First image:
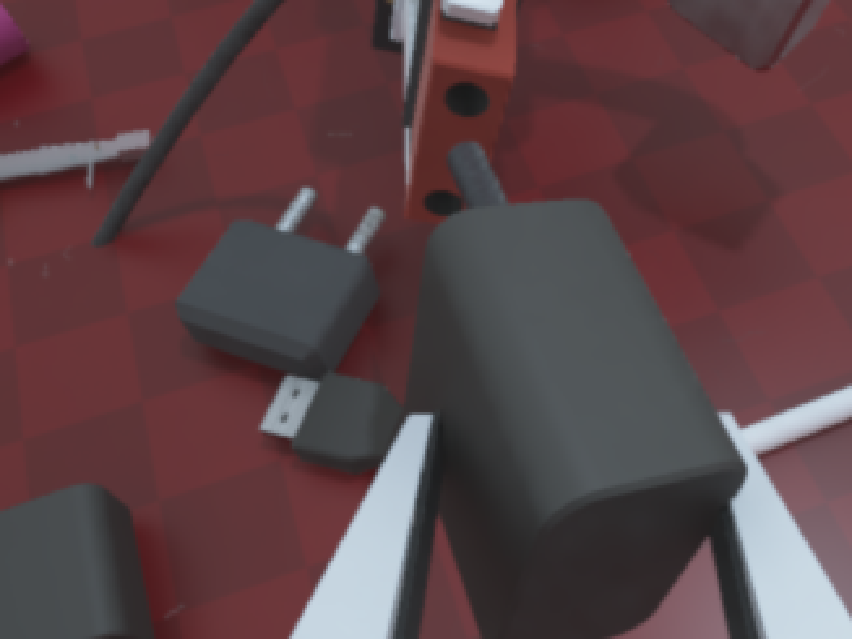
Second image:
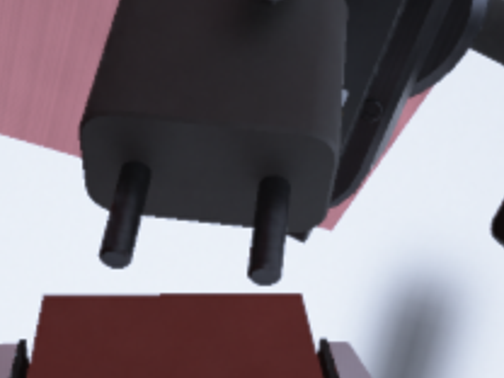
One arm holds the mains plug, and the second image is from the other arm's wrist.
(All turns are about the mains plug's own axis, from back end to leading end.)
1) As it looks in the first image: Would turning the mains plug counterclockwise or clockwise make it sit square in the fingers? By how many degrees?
13.1° counterclockwise
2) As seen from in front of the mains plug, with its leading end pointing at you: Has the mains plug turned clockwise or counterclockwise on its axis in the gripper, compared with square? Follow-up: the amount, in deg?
13.1° counterclockwise
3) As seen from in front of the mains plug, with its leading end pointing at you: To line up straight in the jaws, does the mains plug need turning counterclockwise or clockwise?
clockwise
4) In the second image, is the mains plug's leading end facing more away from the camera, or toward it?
toward
